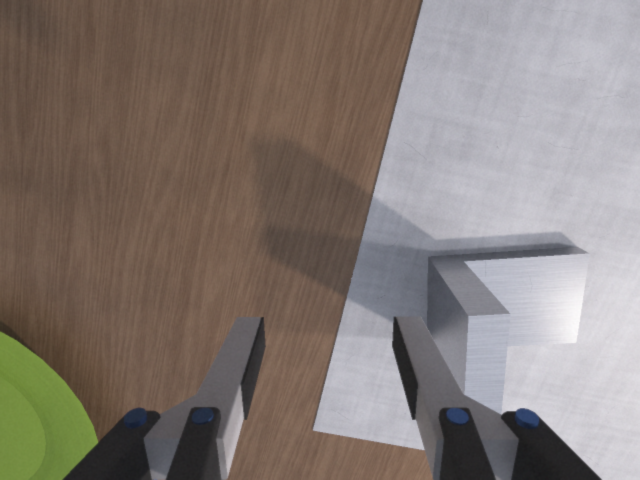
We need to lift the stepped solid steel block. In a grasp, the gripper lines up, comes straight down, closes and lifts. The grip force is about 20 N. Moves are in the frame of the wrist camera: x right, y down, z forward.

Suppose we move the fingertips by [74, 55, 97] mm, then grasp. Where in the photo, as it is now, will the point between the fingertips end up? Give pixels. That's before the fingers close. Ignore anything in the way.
[449, 386]

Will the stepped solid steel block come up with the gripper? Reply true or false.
false
